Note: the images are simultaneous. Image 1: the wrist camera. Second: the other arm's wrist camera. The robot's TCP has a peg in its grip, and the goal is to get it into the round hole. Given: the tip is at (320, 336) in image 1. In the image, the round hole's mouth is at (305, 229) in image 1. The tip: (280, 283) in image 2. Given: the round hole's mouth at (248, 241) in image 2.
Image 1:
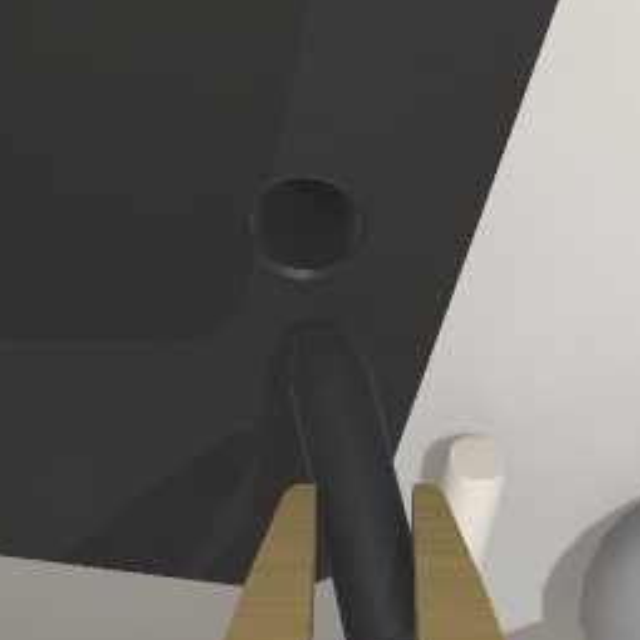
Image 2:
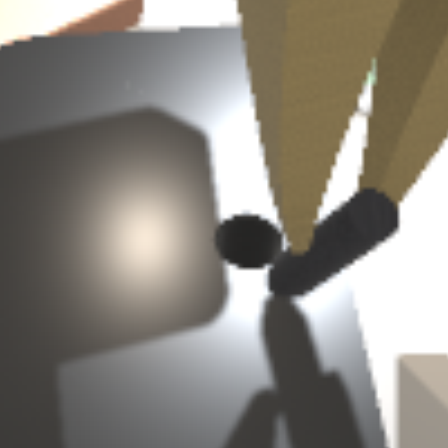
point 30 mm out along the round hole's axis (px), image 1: (292, 456)
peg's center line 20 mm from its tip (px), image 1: (361, 513)
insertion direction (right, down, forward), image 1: [0.00, -0.75, 0.66]
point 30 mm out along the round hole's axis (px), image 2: (265, 131)
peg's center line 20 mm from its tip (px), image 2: (333, 244)
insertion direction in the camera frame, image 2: [0.02, 0.61, 0.79]
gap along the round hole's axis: 2.7 mm
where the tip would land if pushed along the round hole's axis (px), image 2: (278, 291)
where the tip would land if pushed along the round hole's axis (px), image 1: (320, 319)

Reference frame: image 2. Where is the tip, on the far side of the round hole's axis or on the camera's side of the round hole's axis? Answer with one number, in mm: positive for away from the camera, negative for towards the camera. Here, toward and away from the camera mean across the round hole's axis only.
-9.6

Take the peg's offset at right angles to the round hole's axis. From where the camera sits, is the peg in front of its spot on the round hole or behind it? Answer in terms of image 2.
in front

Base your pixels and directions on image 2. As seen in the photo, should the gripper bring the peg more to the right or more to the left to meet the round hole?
It should bring it more to the left.

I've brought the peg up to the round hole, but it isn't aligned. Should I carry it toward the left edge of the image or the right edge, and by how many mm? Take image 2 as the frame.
The left edge, 6.6 mm

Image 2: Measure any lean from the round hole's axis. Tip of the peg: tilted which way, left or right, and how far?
20° to the left

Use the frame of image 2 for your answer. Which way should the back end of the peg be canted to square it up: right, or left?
It should be canted left.

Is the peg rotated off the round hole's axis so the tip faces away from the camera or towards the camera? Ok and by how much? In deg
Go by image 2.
11° away

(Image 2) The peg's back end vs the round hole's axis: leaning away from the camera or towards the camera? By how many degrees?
11° towards

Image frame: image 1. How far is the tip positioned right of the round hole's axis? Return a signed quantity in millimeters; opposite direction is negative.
2.0

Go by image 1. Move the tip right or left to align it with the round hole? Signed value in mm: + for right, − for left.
-2.0
